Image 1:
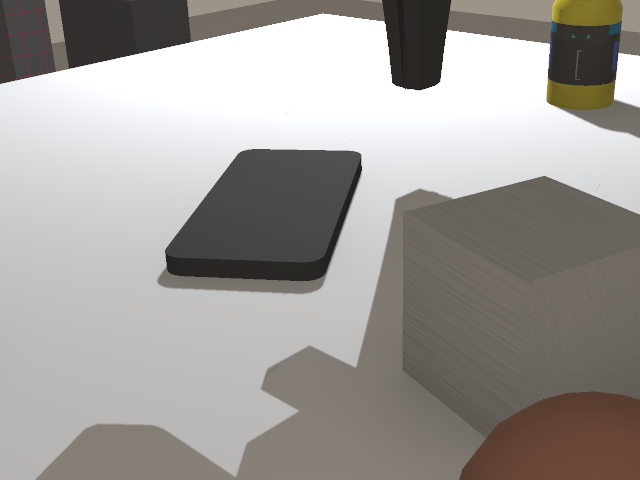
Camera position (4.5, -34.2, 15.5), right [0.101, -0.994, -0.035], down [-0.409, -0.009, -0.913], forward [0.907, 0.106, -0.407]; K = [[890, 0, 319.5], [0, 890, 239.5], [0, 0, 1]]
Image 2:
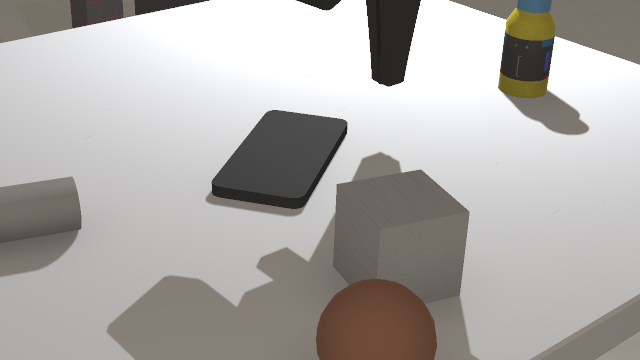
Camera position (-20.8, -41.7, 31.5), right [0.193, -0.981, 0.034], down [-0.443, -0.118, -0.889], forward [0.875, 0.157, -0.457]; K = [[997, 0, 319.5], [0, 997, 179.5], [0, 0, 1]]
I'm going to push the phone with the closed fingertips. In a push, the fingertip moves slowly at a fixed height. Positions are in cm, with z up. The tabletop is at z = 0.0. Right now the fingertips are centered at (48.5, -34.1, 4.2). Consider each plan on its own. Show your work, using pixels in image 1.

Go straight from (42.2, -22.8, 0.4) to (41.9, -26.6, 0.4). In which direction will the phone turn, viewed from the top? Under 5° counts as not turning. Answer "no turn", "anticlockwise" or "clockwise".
Center of mass: (275, 204)
Path: (171, 202) to (250, 204)
Looking along the push, its line passes 0.1 cm right of the center of mass.
That leaves almost no lever to turn it.
Answer: no turn

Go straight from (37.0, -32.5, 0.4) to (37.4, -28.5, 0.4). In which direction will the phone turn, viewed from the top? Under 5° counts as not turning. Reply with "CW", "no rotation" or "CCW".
Center of mass: (275, 204)
Path: (374, 251) to (276, 245)
Looking along the push, its line passes 4.4 cm left of the center of mass.
Pushing on the left turns it clockwise.
Answer: CW
